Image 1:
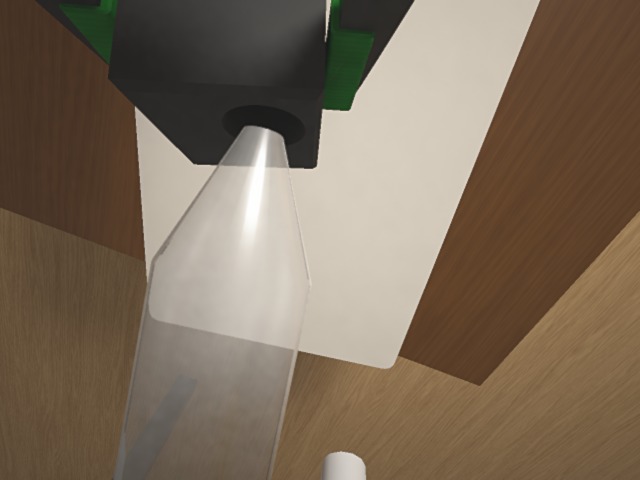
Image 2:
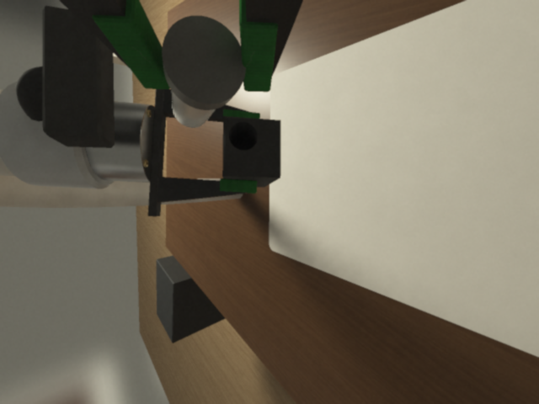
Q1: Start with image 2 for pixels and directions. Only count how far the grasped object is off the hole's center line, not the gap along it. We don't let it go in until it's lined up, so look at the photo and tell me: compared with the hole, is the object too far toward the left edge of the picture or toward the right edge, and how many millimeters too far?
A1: Toward the left edge, 34 mm

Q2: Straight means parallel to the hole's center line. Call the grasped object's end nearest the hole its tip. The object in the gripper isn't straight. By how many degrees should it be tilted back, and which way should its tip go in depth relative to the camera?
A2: 11°, tip toward the camera

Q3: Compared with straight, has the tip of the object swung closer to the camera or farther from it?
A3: farther

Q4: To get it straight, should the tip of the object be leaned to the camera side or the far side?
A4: Lean it 11° to the camera side.

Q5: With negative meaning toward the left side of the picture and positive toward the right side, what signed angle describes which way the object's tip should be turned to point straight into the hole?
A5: +10°

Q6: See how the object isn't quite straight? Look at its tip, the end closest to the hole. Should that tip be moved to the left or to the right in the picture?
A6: Right

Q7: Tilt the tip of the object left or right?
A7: Right

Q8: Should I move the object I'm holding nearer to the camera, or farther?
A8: I should move it nearer.

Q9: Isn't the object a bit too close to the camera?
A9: No

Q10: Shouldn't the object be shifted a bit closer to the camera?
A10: Yes
